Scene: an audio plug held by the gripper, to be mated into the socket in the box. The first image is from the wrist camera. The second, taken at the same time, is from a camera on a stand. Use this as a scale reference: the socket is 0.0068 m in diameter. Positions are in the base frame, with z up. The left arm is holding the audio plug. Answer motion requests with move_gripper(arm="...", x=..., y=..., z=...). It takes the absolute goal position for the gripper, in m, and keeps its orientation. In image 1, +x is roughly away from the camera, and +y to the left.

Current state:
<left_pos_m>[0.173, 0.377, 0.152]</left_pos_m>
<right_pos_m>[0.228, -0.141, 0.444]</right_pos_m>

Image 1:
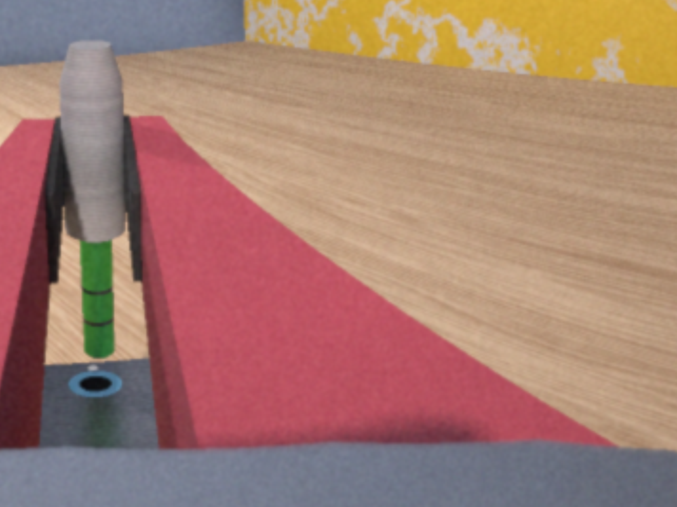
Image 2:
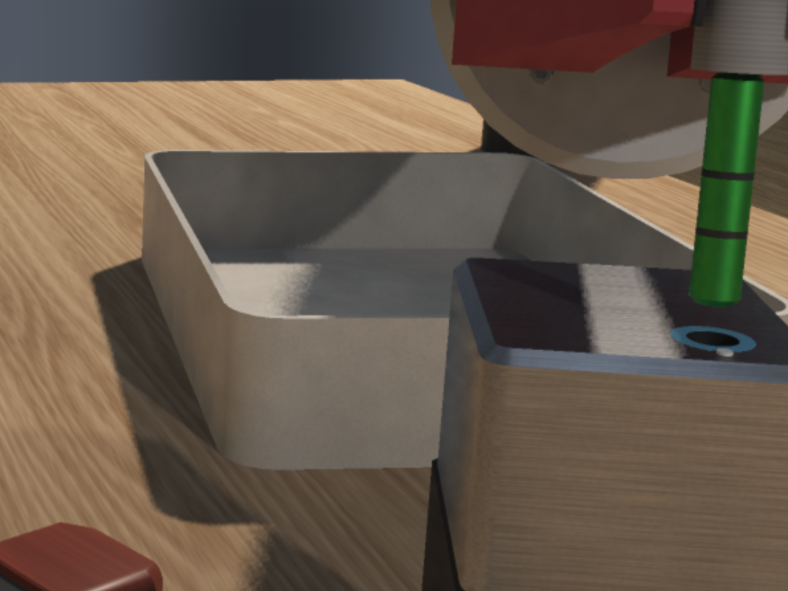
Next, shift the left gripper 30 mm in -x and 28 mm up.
move_gripper(arm="left", x=0.143, y=0.377, z=0.180)
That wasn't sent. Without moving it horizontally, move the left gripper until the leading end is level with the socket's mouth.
move_gripper(arm="left", x=0.173, y=0.377, z=0.146)
